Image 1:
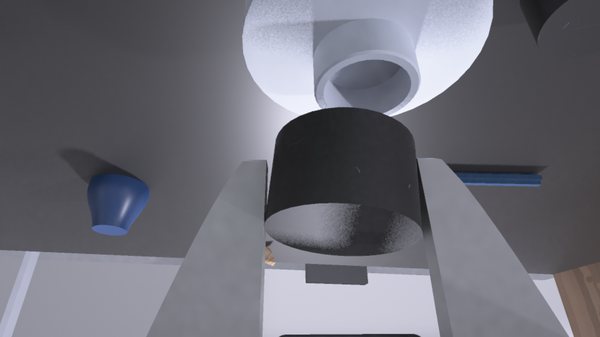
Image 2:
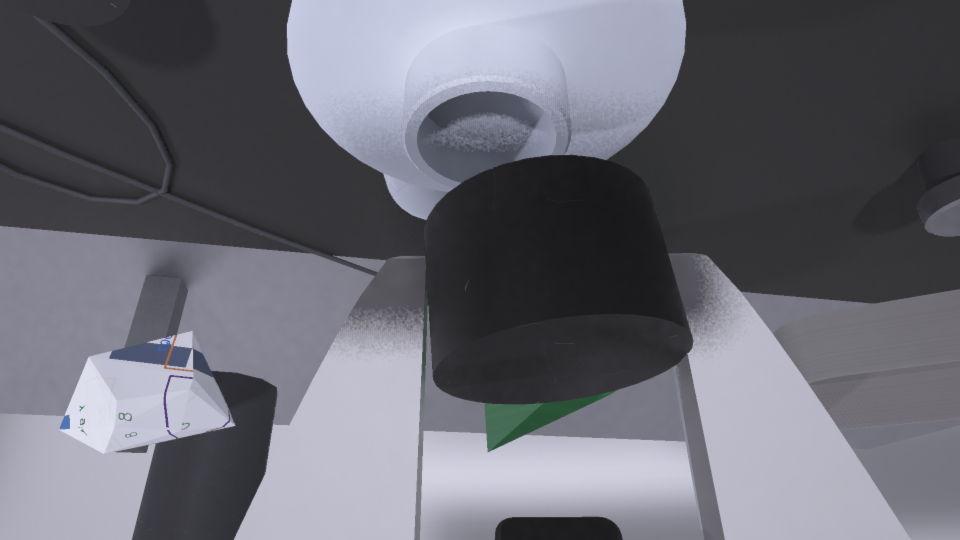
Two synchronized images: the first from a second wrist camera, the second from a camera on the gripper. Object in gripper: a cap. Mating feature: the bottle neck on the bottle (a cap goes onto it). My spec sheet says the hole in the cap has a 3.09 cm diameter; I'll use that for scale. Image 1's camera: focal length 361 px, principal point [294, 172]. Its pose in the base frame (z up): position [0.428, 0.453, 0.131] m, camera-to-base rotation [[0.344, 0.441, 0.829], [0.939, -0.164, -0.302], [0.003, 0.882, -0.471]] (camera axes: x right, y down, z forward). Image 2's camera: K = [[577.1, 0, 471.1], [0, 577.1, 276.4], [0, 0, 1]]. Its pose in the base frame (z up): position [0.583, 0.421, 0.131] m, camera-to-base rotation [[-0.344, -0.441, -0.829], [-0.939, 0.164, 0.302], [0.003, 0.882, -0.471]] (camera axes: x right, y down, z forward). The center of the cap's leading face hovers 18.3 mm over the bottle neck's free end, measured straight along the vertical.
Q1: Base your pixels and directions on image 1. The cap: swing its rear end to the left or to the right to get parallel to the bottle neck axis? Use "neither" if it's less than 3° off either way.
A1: right

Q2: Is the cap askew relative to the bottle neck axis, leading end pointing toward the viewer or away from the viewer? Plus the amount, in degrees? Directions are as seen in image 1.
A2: away, 1°

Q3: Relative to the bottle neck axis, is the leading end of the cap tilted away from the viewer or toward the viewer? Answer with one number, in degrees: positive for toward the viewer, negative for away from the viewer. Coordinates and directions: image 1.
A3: -1

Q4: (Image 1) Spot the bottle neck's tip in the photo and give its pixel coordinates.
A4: [366, 91]

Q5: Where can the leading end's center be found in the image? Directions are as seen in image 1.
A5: [343, 149]

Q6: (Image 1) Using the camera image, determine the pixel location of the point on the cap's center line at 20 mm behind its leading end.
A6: [341, 222]

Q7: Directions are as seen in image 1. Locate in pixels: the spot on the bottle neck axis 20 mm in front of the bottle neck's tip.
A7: [374, 152]

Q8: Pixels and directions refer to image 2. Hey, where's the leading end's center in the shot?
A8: [536, 227]

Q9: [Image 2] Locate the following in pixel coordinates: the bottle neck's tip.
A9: [486, 143]

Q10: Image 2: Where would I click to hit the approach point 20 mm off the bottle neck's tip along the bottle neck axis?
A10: [488, 241]

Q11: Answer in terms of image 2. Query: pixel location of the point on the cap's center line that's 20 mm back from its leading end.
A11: [557, 347]

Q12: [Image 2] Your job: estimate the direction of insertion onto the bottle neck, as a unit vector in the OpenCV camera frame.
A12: [0.00, -0.88, 0.47]

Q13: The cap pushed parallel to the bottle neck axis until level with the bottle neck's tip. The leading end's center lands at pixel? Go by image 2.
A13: [530, 138]

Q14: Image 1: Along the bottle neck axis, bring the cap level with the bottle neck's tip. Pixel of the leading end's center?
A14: [338, 94]
